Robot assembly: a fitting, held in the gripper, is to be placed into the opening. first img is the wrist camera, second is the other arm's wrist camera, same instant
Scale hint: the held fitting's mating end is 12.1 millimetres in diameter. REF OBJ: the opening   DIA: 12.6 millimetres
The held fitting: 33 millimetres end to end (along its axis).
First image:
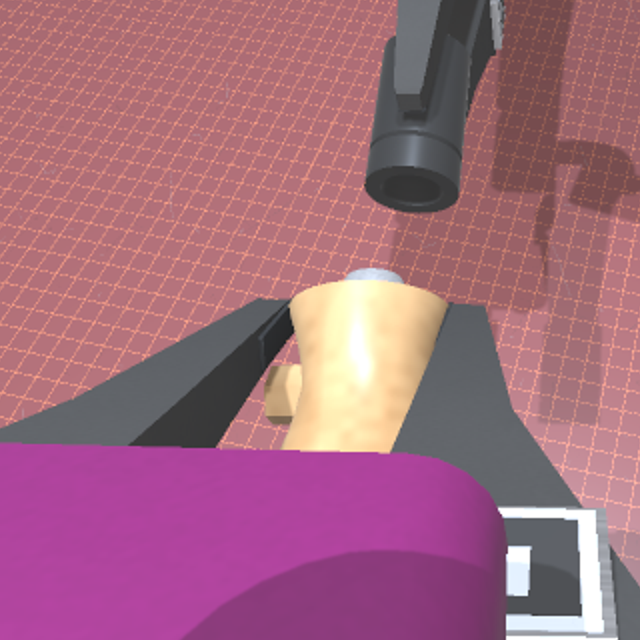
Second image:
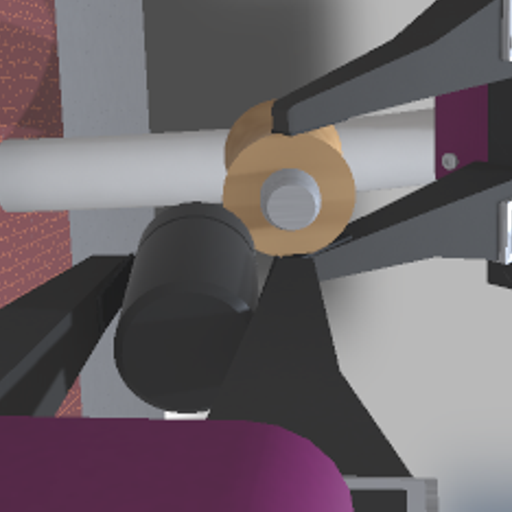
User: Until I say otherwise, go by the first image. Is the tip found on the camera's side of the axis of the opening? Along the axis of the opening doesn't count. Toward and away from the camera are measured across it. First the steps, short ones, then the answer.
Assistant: The first image: tip at (374, 280), opening at (412, 190)
The second image: tip at (291, 207), opening at (197, 257)
Let g be the gap along the axis, d the offset away from the first image's camera, and s the offset to the right in the first image
s ≈ -4.9 mm
In the first image it looks 16.2 mm out along the axis: 0.87 g + 0.5 d + 0.01 s = 16.2
In the second image it looks 17.3 mm across the axis (right is positive): -0.93 d - 0.35 s = 17.3
Solving: g = 28.3 mm, d = -16.8 mm
=> yes

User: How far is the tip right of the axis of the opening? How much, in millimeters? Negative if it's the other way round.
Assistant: -4.9

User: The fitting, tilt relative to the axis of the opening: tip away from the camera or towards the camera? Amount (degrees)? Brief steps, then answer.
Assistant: If it were straight, the fitting would be seen about 66° from end-on
It's seen about 65° from end-on
Its back end leans 66 - 65 = 1° towards the camera, so its tip points away from the camera
=> away, 1 degree

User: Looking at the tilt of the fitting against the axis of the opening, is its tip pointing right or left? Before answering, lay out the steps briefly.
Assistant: Tip at (374, 280)
20 mm back along its center line: (366, 392)
If it were straight, that would be at (359, 392)
The difference has a component of 6.9 px right
At about 6.31 px/mm, that's 6.9 / 6.31 = 1.1 mm
Its back end leans asin(1.1 / 20) = 3° that way, so its tip points left
=> left
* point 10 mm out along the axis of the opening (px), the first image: (407, 233)
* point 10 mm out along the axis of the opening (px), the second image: (198, 237)
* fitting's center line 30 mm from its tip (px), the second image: (284, 160)
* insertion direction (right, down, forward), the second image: [0.16, 0.30, -0.94]
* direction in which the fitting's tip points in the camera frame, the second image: [0.15, 0.35, -0.92]
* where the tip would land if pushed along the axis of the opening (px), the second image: (302, 257)
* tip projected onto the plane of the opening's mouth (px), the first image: (392, 143)
